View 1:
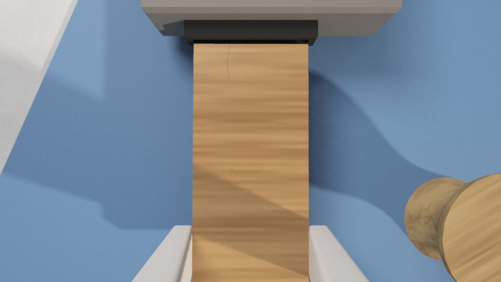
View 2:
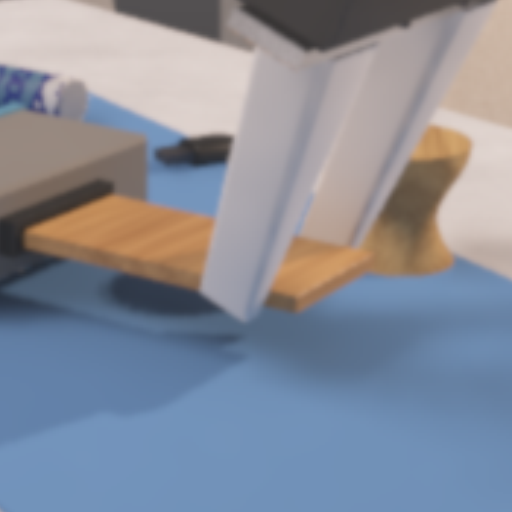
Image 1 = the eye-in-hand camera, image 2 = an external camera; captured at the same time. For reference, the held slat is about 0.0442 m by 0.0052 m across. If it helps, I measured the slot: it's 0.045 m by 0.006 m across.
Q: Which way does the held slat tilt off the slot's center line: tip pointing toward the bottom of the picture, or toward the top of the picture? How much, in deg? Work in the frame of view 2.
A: 0°

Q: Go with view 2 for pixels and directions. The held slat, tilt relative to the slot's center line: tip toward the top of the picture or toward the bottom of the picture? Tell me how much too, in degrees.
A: 0°
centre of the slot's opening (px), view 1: (250, 42)
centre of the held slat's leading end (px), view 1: (250, 45)
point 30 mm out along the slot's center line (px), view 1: (250, 118)
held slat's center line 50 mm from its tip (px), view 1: (250, 173)
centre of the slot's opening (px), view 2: (66, 219)
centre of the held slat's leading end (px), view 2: (69, 220)
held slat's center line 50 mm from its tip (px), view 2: (200, 250)
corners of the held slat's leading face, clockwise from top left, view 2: (23, 231), (112, 195), (112, 210), (24, 247)
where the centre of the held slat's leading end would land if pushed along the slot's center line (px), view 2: (66, 219)
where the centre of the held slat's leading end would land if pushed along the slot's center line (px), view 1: (250, 42)
